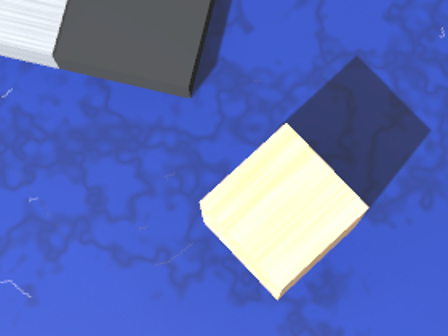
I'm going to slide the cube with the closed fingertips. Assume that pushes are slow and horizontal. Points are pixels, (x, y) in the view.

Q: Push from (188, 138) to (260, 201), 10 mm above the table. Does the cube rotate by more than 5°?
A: No
